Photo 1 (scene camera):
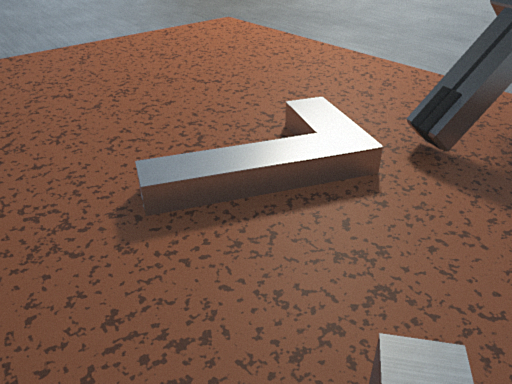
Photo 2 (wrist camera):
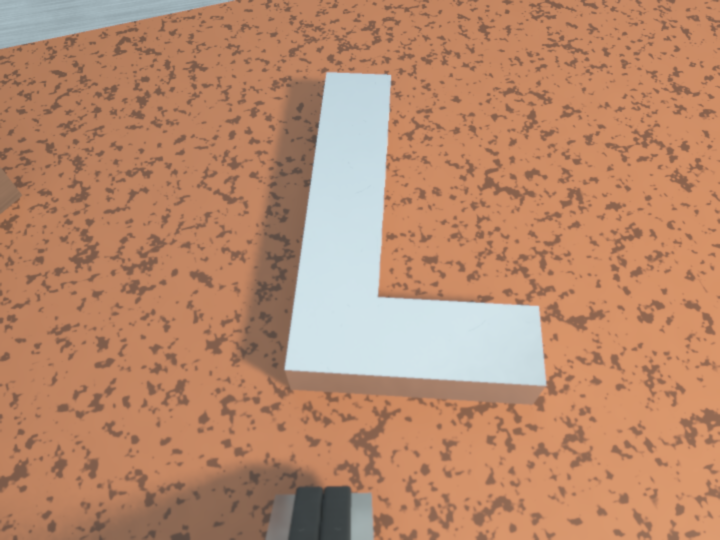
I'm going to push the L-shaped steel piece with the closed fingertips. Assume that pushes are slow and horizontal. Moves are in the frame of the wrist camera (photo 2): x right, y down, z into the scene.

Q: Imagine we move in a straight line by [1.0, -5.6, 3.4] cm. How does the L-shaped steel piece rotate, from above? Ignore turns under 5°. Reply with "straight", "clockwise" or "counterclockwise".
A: straight

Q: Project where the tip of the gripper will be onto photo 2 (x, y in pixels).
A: [363, 296]

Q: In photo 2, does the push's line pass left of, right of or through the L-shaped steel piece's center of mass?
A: Through it

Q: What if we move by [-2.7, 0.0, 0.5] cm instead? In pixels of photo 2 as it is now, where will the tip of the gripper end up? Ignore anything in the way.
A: [222, 513]

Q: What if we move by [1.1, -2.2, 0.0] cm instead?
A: [367, 436]

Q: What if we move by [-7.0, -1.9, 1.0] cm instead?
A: [71, 437]

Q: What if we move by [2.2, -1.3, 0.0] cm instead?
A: [410, 470]
